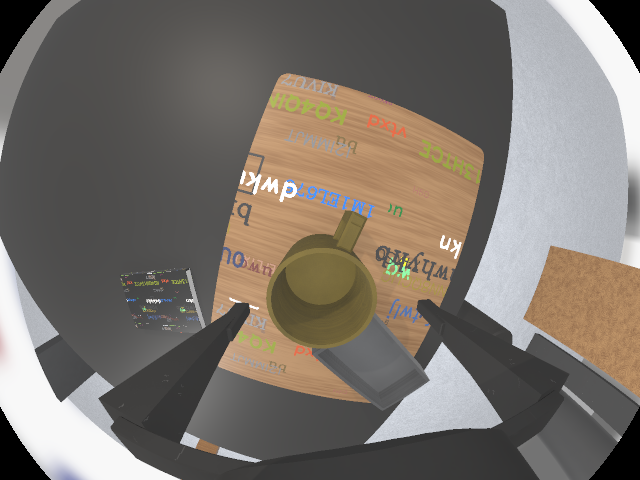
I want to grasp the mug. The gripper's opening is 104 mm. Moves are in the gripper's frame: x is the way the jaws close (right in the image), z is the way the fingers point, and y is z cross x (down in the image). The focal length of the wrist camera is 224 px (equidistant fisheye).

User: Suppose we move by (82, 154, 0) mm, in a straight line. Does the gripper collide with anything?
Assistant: No.

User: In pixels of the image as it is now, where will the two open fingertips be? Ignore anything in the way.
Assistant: (361, 442) and (454, 421)

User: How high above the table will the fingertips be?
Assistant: 104 mm

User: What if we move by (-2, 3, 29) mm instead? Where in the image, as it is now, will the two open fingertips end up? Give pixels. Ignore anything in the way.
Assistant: (258, 295) and (398, 293)

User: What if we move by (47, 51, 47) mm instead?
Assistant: (324, 338) and (433, 329)

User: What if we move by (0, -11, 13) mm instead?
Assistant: (253, 284) and (411, 282)

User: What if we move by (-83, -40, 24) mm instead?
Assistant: (159, 238) and (285, 237)
